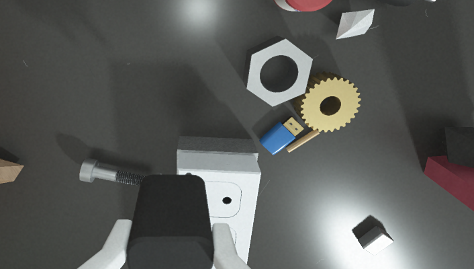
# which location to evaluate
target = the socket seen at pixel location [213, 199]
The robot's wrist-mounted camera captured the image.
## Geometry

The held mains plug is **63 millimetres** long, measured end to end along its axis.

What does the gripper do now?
Swing the held mains plug's tail end 4 degrees to the left, pivoting on its tip. Shift the held mains plug 26.5 mm to the right and 23.3 mm away from the viewer. Then push it straight in.
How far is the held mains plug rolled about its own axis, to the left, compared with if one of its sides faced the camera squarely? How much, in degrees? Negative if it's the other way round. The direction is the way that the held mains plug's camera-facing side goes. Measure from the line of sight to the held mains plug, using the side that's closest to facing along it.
2
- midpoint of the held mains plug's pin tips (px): (173, 174)
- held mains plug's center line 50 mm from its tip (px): (171, 236)
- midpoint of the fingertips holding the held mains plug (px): (172, 228)
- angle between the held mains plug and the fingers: 3 degrees
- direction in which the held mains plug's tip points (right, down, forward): [-0.03, -0.39, 0.92]
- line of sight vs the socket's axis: 39 degrees
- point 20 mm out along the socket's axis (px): (214, 220)
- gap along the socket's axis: 7.0 mm
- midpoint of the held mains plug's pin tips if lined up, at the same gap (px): (213, 206)
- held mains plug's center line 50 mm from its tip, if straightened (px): (163, 236)
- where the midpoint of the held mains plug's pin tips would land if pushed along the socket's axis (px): (174, 168)
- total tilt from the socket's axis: 4 degrees
